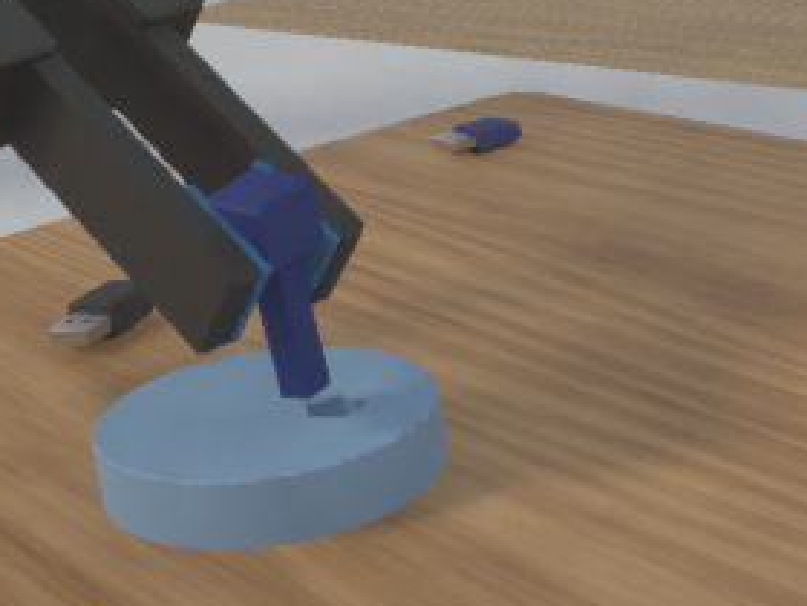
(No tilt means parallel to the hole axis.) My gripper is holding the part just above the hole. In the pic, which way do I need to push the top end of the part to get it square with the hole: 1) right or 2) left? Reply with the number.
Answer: 1

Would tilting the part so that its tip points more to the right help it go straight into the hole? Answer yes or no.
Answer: no

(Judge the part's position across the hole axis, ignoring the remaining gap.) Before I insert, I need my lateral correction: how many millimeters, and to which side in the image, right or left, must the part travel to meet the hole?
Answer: 5.6 mm, right

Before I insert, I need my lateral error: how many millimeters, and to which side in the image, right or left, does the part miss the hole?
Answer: 5.6 mm, left

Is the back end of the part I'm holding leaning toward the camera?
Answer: Yes.

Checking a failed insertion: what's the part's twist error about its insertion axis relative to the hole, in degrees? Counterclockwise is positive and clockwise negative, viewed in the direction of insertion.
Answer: -11°

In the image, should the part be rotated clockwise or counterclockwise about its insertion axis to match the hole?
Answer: counterclockwise
